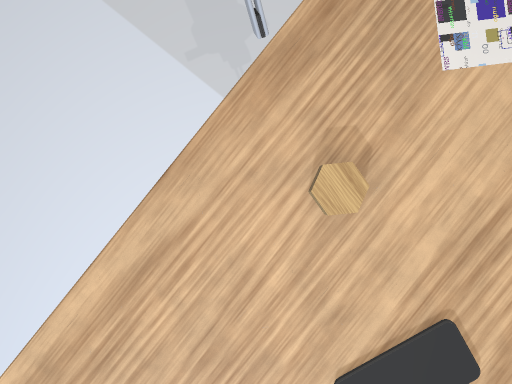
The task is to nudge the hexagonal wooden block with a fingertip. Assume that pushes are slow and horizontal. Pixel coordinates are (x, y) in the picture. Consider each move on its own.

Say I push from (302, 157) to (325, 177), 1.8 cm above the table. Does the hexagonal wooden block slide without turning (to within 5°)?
Yes.

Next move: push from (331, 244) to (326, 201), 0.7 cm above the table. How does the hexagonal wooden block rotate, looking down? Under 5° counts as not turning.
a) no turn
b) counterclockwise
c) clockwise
c

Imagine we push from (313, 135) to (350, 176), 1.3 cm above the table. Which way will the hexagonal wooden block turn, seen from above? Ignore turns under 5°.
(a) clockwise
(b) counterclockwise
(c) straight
a

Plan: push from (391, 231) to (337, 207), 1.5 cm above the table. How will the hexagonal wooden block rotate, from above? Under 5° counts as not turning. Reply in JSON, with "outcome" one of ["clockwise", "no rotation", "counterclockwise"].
{"outcome": "clockwise"}

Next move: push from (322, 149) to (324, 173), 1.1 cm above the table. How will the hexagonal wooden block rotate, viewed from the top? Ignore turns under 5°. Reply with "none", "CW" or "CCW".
CCW

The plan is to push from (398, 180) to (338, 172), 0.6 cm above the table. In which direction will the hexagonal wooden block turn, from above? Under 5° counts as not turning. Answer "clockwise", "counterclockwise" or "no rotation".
counterclockwise

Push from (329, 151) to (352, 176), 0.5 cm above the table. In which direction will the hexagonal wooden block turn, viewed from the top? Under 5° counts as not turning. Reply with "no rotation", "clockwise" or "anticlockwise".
clockwise

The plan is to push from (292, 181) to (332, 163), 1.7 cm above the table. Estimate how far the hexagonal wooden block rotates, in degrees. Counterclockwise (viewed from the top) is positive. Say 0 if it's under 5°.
-27

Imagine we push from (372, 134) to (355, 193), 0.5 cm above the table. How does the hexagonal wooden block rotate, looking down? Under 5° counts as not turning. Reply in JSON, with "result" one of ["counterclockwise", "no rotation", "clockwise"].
{"result": "clockwise"}

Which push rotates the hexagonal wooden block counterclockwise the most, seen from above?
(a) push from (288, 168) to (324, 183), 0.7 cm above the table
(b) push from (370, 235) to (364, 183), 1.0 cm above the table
(b)
